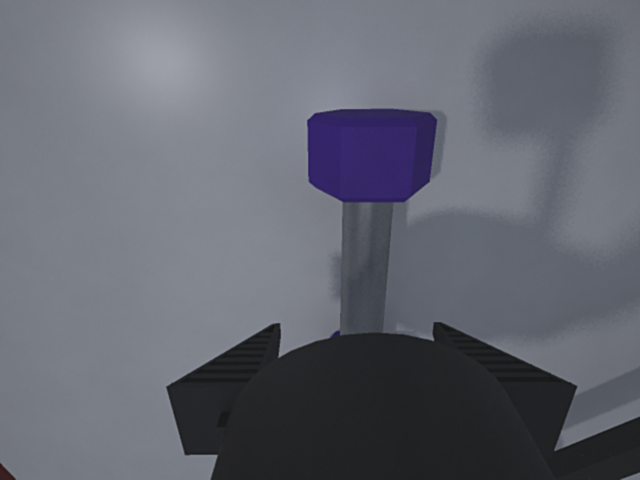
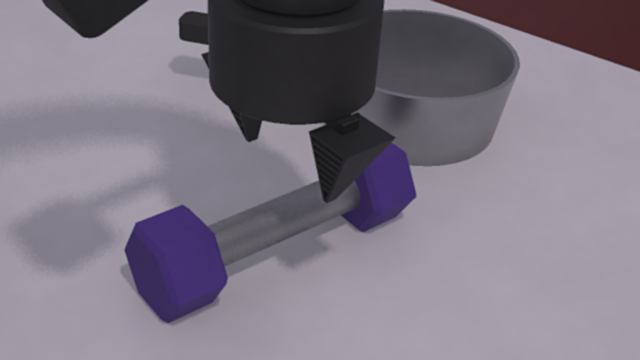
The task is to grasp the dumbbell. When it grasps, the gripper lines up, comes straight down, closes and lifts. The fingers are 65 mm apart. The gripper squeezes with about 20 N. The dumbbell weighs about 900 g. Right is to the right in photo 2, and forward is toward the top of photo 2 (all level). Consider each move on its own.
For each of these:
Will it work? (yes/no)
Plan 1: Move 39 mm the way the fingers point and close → yes
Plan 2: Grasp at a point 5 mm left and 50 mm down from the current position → yes
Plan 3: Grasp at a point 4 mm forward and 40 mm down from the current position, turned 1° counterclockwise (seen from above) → yes
